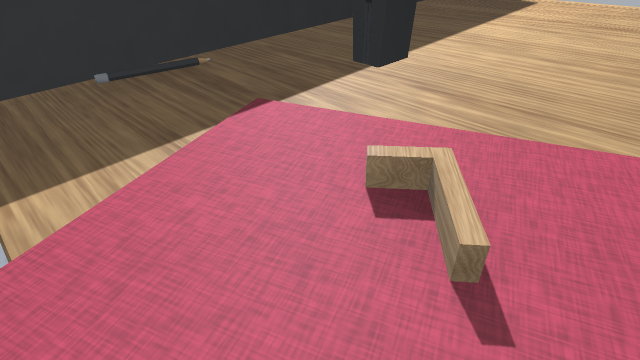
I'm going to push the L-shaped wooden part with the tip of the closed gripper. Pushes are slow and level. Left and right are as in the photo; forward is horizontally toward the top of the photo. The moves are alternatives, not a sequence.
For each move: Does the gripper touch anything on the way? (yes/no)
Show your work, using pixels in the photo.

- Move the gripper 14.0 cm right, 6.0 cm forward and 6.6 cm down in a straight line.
Path of the gripper's tip: (380, 59) to (563, 126)
Height above the table: 10.4 cm to 3.8 cm
Nothing is in the way.
Answer: no

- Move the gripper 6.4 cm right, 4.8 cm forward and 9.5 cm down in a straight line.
Path of the gripper's tip: (380, 59) to (450, 173)
Height above the table: 10.4 cm to 0.9 cm
After 10.1 cm, a finger hits the L-shaped wooden part at (434, 162).
Answer: yes

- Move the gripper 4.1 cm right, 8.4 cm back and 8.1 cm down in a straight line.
Path of the gripper's tip: (380, 59) to (500, 328)
Height above the table: 10.4 cm to 2.2 cm
Nothing is in the way.
Answer: no
